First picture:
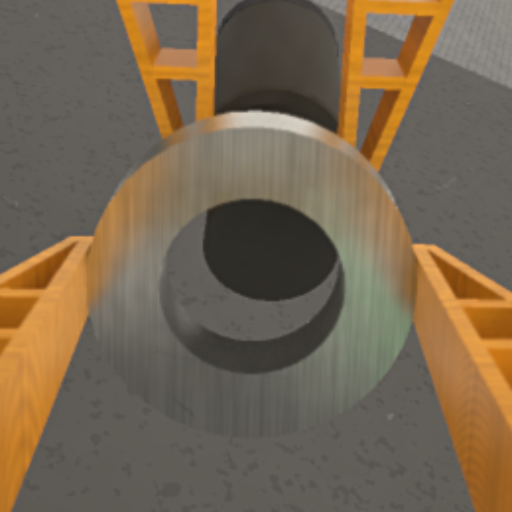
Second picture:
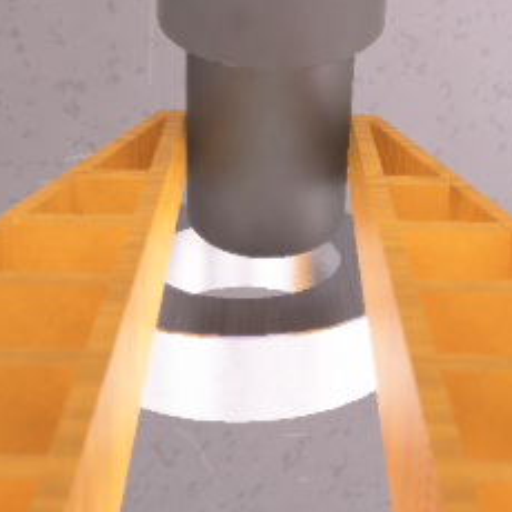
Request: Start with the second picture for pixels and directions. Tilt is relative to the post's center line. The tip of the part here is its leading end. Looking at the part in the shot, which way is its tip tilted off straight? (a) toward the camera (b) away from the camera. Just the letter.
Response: b

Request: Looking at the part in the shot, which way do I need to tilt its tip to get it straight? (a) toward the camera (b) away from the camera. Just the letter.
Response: a

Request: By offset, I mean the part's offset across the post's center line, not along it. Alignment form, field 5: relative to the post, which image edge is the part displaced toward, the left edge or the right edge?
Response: Left edge

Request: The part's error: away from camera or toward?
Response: Toward the camera.

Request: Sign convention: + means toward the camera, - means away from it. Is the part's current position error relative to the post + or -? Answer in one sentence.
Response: The error is +.
